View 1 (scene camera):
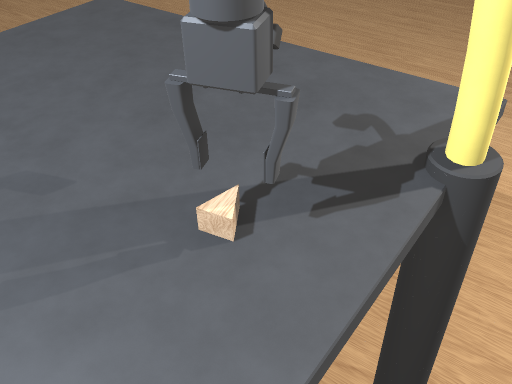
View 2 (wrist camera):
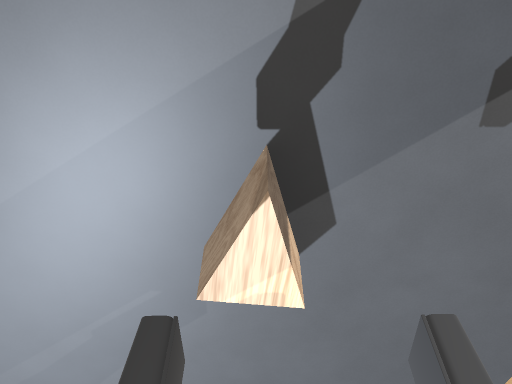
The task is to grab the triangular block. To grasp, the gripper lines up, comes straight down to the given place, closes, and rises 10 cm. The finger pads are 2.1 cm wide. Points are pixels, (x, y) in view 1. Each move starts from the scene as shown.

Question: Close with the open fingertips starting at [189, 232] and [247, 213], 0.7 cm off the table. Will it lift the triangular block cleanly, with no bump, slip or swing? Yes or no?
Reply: Yes

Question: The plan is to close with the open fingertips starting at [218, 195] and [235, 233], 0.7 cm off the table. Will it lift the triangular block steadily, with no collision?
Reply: No

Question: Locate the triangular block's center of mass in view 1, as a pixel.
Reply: [223, 214]

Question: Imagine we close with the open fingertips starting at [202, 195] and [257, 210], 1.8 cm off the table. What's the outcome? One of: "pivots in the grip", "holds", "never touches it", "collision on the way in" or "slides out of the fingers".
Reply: holds

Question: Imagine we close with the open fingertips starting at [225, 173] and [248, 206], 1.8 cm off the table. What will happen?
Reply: It slips out as the fingers close.

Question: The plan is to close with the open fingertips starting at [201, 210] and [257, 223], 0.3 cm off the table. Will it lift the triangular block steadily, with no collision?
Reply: Yes

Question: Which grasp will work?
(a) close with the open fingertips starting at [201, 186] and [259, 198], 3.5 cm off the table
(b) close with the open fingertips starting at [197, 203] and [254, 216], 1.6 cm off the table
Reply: (b)

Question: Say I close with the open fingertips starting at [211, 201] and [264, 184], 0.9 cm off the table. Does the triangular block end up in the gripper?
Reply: No.
